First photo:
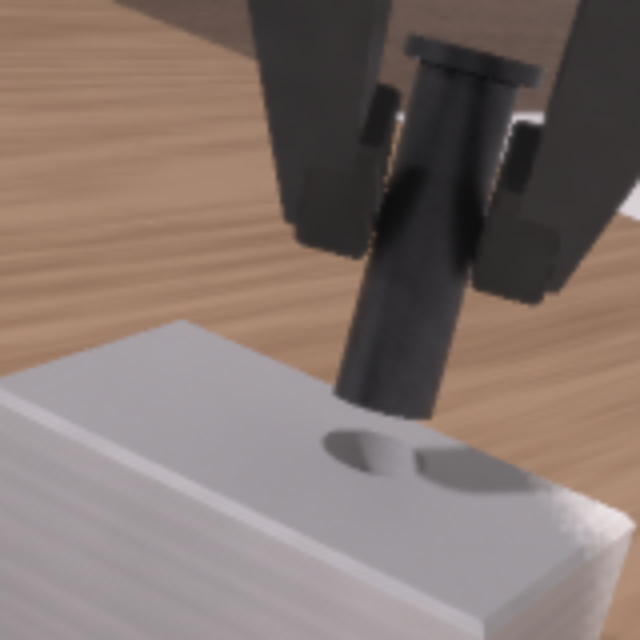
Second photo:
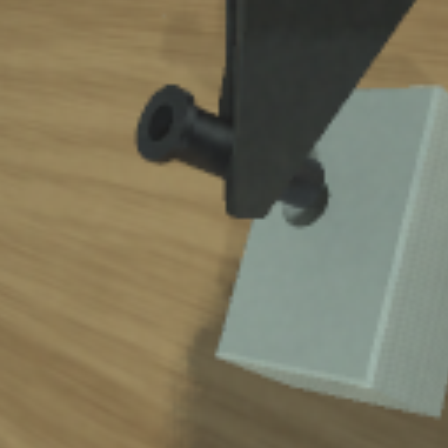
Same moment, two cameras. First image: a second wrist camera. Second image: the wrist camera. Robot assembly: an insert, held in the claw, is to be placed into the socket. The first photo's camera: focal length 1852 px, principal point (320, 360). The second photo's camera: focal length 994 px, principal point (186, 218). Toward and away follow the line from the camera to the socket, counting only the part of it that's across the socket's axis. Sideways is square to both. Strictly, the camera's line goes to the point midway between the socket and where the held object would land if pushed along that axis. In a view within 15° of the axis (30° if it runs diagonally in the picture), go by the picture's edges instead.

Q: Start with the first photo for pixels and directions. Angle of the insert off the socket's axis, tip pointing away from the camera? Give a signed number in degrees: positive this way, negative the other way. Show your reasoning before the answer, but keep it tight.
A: If it were straight, the insert would be seen about 69° from end-on
It's seen about 80° from end-on
Its back end leans 80 - 69 = 11° farther from the camera, so its tip points closer to the camera
Final answer: -11

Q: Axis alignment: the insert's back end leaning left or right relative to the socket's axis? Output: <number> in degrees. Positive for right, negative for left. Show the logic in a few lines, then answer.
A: Tip at (382, 404)
30 mm back along its center line: (464, 91)
If it were straight, that would be at (462, 97)
The difference has a component of 1.0 px right
At about 11.18 px/mm, that's 1.0 / 11.18 = 0.1 mm
Its back end leans asin(0.1 / 30) = 0° that way
Final answer: 0

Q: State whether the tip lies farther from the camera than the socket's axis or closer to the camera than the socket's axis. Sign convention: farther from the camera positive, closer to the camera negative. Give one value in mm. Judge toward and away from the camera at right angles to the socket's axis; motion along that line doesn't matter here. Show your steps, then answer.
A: The first photo: tip at (382, 404), socket at (374, 452)
The second photo: tip at (304, 183), socket at (304, 201)
Let g be the gap along the axis, d the offset away from the first photo's camera, and s the offset to the right in the first photo
s ≈ -0.4 mm
In the first photo it looks 4.5 mm out along the axis: 0.92 g + 0.39 d = 4.5
In the second photo it looks -2.7 mm across the axis (down is positive): 0.74 d - 0.67 s = -2.7
Solving: g = 6.6 mm, d = -4.0 mm
Final answer: -4.0

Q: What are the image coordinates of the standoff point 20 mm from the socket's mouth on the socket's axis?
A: (424, 261)

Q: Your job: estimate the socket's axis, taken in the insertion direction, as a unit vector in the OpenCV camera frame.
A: [-0.22, 0.91, 0.35]

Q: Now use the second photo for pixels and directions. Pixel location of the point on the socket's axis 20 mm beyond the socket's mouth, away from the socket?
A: (243, 161)

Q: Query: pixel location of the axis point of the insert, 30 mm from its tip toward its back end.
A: (178, 130)

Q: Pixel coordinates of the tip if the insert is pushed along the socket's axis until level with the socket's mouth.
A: (323, 196)

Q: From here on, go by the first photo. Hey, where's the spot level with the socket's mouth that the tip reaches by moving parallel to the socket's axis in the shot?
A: (366, 467)

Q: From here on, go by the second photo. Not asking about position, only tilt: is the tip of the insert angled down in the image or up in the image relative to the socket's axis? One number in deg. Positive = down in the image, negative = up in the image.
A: -8

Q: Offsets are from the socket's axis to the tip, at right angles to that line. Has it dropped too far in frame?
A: No

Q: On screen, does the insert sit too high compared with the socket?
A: Yes
